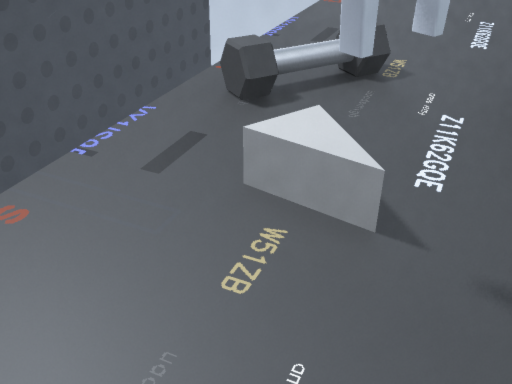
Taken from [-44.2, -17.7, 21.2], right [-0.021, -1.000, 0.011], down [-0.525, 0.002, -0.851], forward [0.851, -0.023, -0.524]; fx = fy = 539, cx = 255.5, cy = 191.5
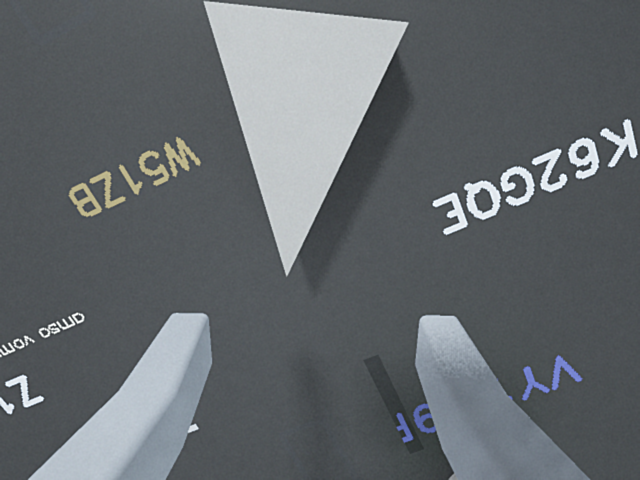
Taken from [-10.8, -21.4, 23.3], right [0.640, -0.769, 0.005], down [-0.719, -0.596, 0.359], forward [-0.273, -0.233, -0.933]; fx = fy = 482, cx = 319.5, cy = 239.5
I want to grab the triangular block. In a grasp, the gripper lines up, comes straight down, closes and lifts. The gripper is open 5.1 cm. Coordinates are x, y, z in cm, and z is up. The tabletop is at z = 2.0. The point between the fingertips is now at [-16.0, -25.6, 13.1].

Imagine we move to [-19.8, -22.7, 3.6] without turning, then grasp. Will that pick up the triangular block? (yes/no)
no
